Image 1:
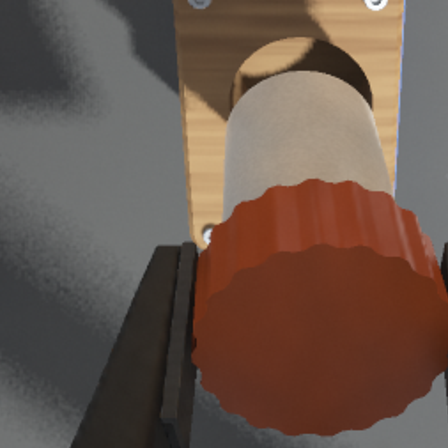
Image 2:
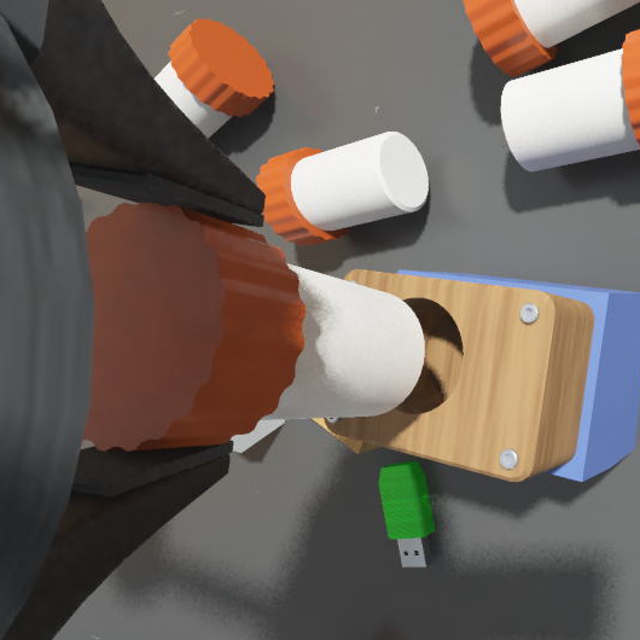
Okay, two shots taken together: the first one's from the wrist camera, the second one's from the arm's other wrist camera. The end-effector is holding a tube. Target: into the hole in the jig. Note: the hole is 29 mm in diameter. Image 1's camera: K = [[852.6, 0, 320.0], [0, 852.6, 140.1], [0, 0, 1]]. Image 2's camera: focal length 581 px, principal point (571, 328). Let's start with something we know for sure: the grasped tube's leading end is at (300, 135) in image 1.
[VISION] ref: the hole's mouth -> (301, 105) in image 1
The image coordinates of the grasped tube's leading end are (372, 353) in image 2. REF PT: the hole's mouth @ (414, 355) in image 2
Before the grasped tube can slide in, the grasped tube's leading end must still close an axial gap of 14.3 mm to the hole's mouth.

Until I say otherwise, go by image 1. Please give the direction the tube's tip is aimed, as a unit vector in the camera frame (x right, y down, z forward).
[-0.08, -0.52, 0.85]
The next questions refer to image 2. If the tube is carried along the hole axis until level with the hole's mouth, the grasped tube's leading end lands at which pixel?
(413, 354)
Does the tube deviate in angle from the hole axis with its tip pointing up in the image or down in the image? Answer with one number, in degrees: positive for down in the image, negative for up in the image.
3.8
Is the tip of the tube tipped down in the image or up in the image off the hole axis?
Down
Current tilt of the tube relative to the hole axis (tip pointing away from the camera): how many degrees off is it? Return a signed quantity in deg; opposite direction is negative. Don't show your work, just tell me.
5.8
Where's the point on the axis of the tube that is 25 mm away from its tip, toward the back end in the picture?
(288, 342)
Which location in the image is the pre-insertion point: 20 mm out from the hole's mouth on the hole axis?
(354, 354)
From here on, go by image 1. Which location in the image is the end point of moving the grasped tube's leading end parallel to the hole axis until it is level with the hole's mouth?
(302, 104)
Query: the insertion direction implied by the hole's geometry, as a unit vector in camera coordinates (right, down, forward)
[0.00, -0.44, 0.90]
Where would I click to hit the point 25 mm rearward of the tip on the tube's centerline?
(309, 215)
